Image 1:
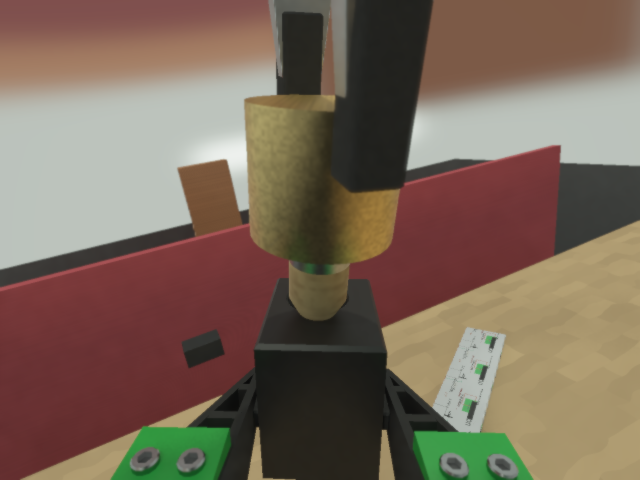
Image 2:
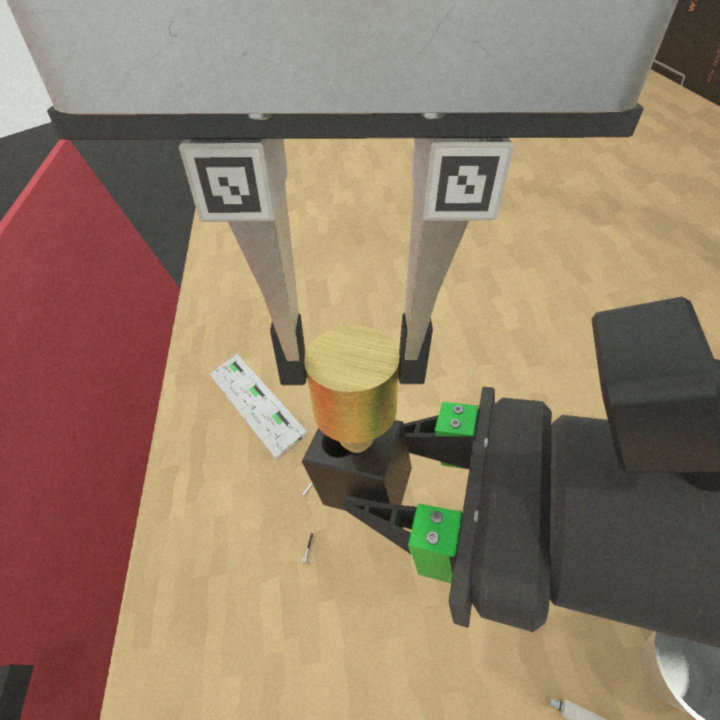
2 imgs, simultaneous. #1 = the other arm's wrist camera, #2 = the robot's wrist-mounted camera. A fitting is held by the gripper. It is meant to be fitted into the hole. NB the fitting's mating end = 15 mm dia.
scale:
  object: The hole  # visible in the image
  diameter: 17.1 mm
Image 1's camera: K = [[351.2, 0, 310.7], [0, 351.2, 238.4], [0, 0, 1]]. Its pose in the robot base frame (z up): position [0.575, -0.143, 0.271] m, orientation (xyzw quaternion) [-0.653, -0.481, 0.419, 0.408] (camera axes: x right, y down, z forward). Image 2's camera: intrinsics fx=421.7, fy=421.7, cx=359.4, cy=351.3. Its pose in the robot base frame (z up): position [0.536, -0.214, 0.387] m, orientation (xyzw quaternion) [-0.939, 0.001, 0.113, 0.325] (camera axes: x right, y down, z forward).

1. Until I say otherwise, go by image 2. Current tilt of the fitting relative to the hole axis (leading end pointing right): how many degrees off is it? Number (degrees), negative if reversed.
-8.2

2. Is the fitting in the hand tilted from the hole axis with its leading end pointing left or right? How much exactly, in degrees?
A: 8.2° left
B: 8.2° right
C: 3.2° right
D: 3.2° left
A

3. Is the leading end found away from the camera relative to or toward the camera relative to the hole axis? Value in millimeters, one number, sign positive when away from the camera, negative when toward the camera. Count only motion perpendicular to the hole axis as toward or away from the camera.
-4.5
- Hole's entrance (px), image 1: (317, 297)
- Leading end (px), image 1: (317, 307)
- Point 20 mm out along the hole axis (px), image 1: (317, 230)
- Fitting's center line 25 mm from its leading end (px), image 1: (321, 220)
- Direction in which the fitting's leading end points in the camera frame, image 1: [-0.03, 0.90, 0.44]
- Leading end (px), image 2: (357, 442)
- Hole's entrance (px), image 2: (341, 440)
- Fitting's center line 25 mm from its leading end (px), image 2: (354, 404)
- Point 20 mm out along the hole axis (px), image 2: (330, 411)
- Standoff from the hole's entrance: 0.9 mm
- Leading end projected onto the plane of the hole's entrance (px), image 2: (357, 443)
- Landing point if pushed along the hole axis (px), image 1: (317, 310)

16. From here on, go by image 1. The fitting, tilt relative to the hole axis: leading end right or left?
Left

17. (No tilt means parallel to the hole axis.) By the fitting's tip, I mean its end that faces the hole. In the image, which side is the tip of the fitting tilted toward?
Left
